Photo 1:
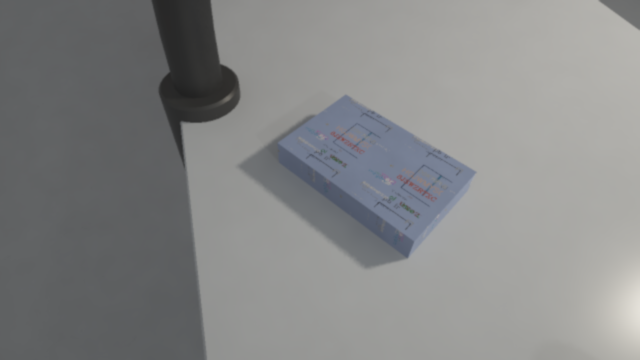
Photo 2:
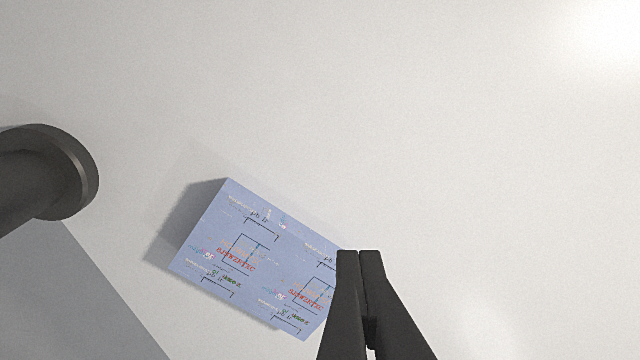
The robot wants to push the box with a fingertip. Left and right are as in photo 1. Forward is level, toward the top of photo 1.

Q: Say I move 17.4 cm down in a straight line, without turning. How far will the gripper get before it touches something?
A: All the way
